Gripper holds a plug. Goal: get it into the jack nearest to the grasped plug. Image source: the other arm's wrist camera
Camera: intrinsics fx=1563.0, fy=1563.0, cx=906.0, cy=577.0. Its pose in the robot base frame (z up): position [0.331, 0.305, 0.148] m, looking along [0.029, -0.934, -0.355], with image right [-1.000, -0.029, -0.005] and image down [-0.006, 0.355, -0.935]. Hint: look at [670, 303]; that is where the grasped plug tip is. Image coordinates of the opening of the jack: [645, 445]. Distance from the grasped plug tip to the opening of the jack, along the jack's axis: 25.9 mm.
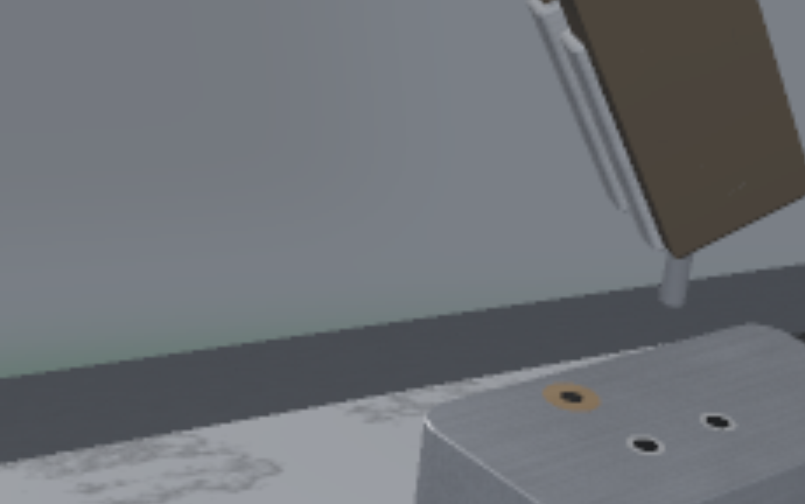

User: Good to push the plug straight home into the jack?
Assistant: No. Move the plug 1 mm to the right. Then push it straight in.
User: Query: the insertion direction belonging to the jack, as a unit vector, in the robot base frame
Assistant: [0.27, -0.18, -0.95]
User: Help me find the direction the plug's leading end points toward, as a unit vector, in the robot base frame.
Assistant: [0.27, -0.19, -0.94]
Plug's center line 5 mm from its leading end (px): [676, 274]
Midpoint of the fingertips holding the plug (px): [706, 187]
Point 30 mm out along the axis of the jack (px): [679, 279]
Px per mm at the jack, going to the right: 6.1
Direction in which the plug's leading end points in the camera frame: [-0.26, 0.81, 0.52]
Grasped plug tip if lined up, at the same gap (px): [674, 303]
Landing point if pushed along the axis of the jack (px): [642, 445]
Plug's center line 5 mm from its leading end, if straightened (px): [676, 274]
